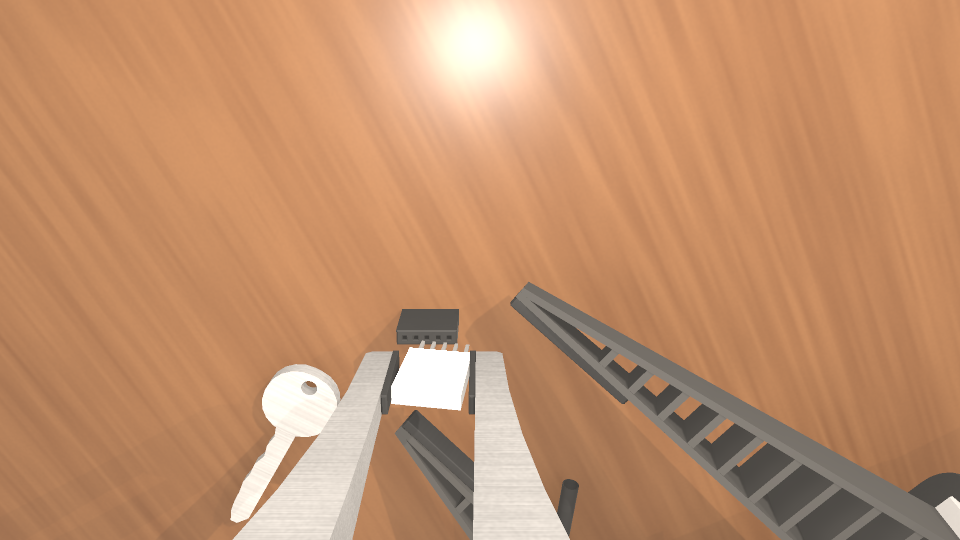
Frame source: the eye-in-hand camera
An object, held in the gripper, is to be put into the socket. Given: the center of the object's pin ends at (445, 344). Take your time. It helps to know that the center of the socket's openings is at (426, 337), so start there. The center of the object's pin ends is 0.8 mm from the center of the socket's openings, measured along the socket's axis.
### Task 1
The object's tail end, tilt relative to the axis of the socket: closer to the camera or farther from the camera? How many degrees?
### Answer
1 degree farther
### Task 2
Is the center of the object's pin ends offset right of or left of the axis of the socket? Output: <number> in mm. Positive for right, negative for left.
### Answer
4
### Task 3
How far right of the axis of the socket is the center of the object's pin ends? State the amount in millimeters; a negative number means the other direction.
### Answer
4
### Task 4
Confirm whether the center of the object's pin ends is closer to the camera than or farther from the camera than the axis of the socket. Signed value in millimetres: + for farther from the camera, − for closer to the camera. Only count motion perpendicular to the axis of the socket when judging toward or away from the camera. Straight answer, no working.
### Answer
1
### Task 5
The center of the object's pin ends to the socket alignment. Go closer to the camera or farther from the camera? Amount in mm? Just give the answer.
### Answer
1 mm closer
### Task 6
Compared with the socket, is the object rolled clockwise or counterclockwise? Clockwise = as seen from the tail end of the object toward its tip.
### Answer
clockwise
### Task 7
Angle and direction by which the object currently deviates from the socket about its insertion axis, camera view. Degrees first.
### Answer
2° clockwise
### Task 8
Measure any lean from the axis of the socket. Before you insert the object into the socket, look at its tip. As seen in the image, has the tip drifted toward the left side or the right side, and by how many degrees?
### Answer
The right side, 6 degrees
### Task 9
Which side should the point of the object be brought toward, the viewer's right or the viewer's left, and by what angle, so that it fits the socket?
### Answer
The viewer's left, 6°
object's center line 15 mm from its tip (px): (433, 376)
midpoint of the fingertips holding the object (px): (434, 358)
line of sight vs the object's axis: 28 degrees
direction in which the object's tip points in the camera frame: [0.11, -0.33, 0.94]
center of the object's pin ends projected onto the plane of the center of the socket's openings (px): (445, 342)
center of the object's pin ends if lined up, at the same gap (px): (426, 339)
